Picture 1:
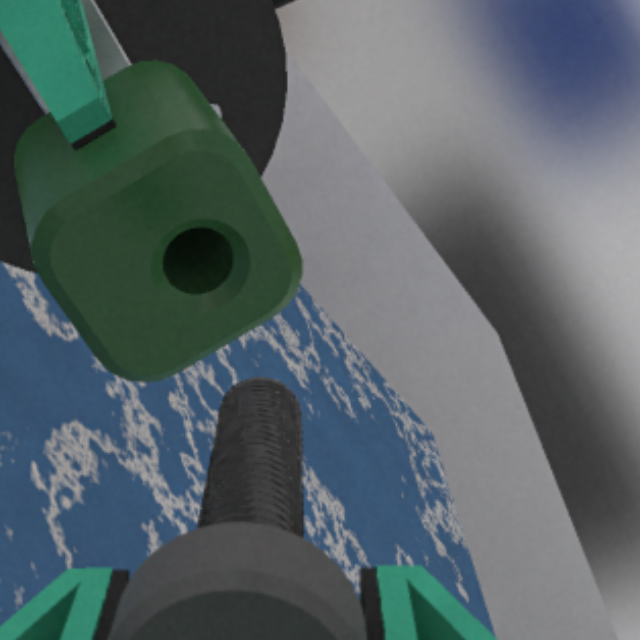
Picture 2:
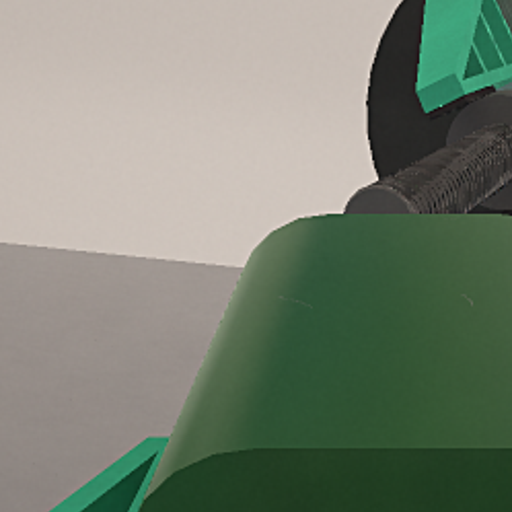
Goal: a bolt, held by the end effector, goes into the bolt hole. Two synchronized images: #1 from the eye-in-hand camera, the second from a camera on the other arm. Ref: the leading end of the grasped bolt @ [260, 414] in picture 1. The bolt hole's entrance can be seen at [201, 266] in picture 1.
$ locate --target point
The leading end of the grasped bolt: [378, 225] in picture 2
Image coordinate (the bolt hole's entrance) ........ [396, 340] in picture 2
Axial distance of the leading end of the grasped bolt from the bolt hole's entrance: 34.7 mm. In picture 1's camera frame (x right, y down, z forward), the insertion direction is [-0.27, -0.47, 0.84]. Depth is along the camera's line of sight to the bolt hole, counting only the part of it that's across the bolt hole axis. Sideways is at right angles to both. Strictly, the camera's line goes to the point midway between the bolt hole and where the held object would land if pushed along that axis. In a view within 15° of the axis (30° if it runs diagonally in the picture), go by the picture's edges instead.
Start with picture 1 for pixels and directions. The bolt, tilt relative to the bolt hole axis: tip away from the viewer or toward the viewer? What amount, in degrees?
away, 17.1°

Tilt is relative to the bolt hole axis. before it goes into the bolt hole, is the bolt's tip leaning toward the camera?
no

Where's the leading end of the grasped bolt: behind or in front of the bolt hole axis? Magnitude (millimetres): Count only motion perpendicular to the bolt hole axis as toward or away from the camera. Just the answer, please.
behind, 4.3 mm

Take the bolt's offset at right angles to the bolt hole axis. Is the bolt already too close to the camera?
No
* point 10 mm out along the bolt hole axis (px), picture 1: [215, 295]
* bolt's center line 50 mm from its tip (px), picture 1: [242, 615]
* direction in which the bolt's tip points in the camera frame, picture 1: [0.00, -0.30, 0.96]
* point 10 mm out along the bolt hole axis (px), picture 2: [401, 295]
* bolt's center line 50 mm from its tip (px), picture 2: [494, 156]
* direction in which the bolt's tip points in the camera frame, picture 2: [-0.30, 0.21, -0.93]
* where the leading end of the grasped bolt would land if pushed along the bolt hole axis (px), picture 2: [353, 358]
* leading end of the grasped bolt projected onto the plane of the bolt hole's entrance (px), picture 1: [203, 296]
